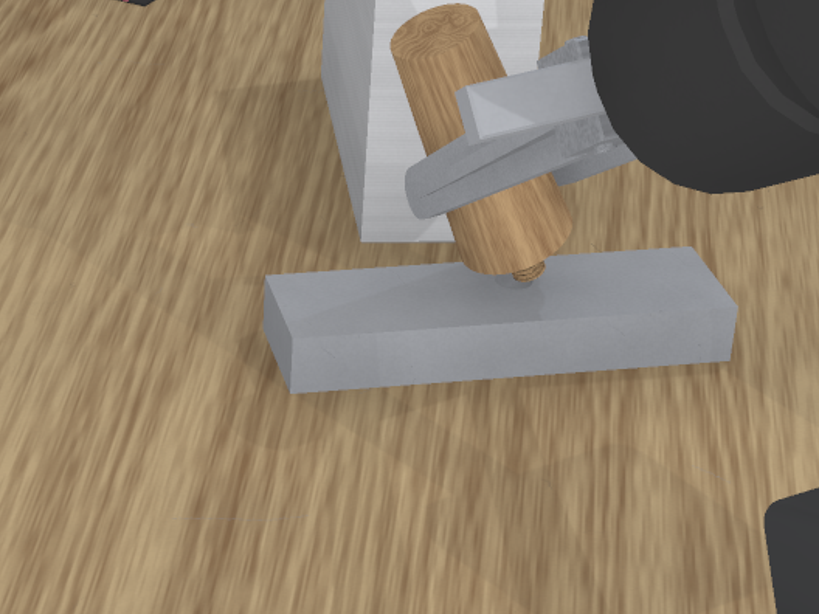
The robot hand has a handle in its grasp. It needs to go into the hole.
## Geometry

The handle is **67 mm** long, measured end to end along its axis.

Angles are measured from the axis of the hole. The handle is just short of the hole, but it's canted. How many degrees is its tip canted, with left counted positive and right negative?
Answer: -22°
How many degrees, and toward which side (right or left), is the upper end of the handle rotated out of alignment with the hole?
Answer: 22° to the left
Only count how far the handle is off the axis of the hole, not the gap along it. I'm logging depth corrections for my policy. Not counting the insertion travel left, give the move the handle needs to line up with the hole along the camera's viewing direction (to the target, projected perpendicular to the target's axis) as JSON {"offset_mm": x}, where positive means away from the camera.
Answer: {"offset_mm": -2.0}
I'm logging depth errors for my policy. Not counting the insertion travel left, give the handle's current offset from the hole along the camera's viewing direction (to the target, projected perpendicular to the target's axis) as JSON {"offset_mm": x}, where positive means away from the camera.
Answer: {"offset_mm": 2.0}
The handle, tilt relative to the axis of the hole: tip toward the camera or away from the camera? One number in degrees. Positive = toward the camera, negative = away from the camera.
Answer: -11
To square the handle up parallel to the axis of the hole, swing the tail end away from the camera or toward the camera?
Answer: away
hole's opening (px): (513, 280)
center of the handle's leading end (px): (529, 271)
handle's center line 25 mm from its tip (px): (495, 185)
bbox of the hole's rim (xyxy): [495, 271, 532, 289]
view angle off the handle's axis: 55 degrees
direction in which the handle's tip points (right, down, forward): [0.39, 0.72, 0.57]
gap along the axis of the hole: 1.6 mm
